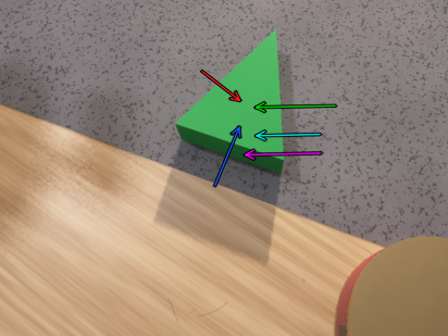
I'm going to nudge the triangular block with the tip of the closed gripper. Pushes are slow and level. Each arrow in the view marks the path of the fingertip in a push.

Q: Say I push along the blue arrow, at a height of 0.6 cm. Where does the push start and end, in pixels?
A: From [214, 185] to [239, 127]

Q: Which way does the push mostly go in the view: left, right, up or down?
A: up

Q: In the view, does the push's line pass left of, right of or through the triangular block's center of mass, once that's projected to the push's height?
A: Through it

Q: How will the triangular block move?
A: It slides along with almost no turn.
